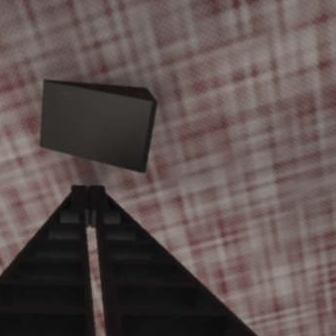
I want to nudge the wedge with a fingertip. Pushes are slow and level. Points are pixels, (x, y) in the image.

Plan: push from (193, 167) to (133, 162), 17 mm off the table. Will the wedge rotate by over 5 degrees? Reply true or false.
true
